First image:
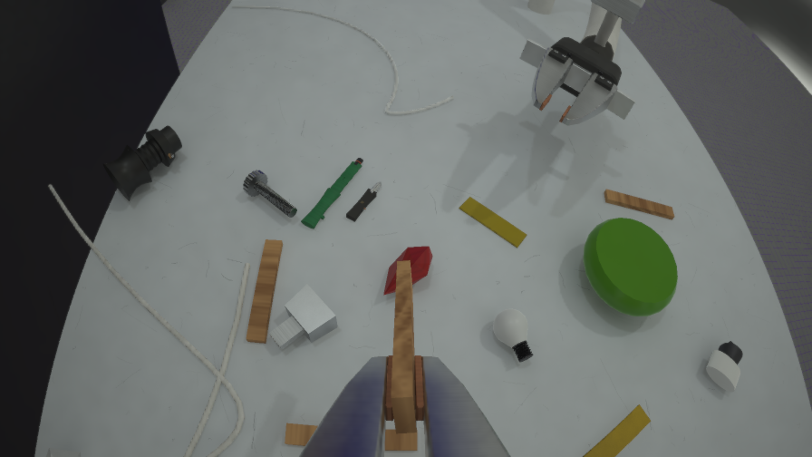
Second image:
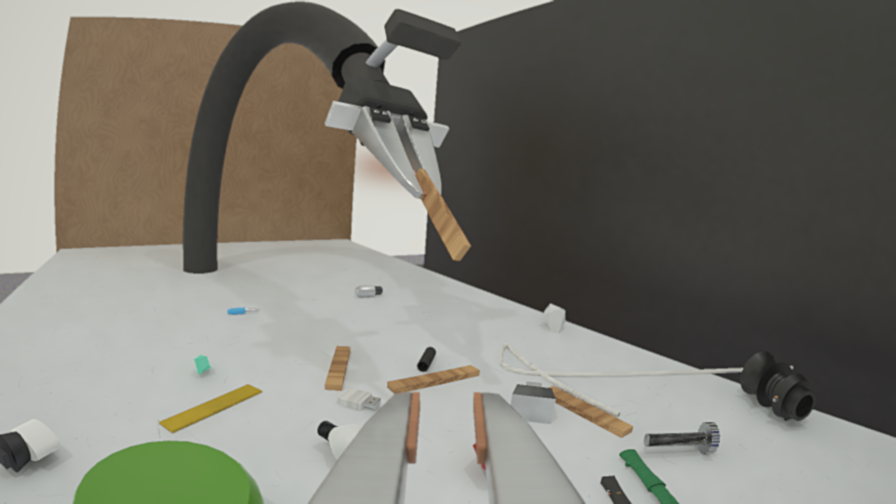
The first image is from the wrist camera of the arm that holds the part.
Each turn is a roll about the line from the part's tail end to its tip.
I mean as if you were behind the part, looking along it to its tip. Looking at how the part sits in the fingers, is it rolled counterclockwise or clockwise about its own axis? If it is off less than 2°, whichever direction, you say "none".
Counterclockwise

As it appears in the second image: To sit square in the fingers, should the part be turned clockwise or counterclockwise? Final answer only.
Counterclockwise
